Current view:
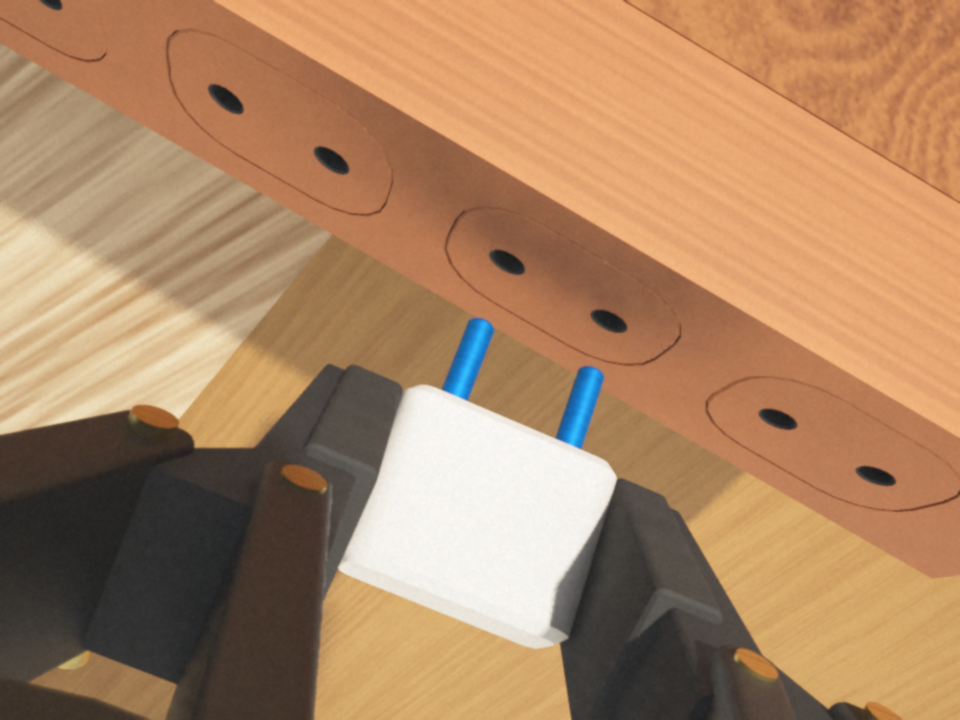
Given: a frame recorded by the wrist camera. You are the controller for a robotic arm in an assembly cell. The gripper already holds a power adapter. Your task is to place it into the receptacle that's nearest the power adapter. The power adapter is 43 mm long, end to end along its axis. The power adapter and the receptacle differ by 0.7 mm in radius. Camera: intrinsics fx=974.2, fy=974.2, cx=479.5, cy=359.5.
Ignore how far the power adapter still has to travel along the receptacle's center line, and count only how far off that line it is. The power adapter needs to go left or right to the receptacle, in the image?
Left

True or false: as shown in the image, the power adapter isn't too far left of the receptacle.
True

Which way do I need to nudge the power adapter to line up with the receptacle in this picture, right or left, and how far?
Left, 1.2 mm

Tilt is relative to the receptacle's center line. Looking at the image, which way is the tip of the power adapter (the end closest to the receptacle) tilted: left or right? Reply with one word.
left
